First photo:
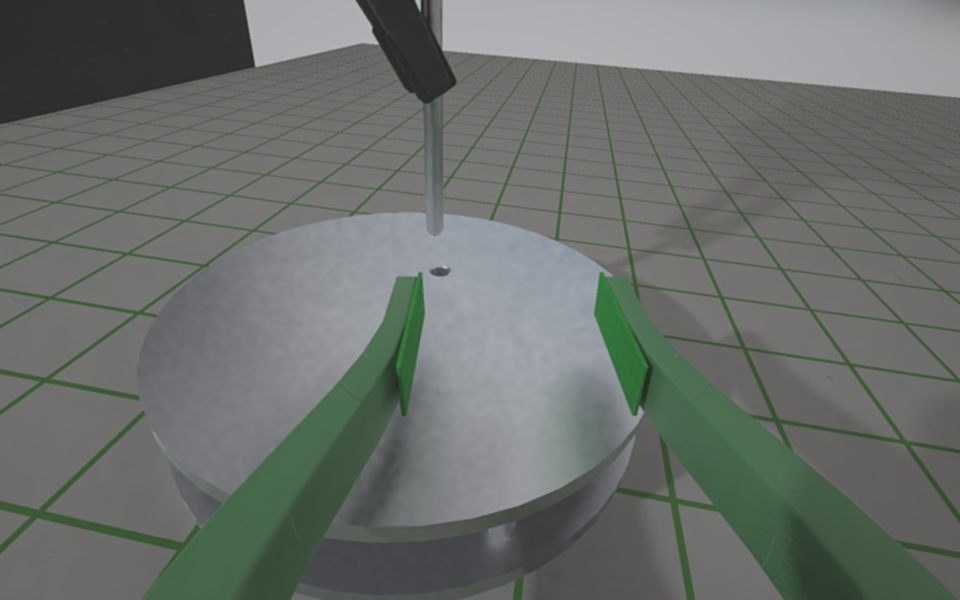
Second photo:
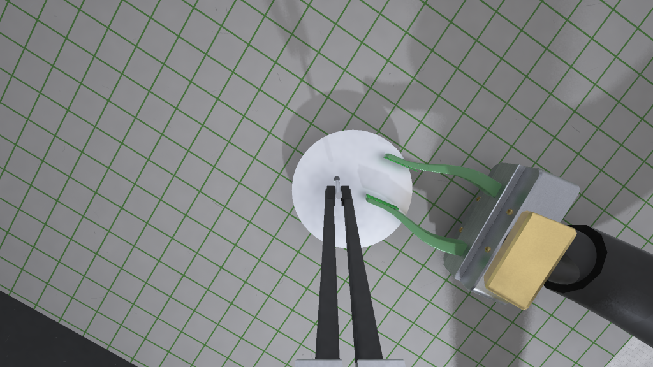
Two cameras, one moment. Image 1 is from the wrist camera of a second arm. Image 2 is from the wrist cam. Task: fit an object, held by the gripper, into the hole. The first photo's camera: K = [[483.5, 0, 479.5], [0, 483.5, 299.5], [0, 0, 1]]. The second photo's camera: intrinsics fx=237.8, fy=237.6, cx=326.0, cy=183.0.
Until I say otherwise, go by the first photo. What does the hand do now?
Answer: Move the object 0.15 cm right and 0.05 cm away from the camera. Then guide it straight in.
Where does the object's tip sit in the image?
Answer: (434, 235)
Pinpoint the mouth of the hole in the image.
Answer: (440, 270)
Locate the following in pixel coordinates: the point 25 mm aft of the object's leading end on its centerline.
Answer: (433, 135)
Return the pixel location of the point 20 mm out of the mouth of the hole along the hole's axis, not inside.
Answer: (441, 200)
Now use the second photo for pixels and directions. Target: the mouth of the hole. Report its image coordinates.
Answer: (336, 179)
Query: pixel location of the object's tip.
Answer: (337, 182)
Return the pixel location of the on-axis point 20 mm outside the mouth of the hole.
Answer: (337, 181)
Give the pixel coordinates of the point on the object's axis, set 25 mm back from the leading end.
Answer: (337, 186)
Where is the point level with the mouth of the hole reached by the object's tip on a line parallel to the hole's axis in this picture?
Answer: (336, 180)
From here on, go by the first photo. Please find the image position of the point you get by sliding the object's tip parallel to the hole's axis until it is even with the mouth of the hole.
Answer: (434, 271)
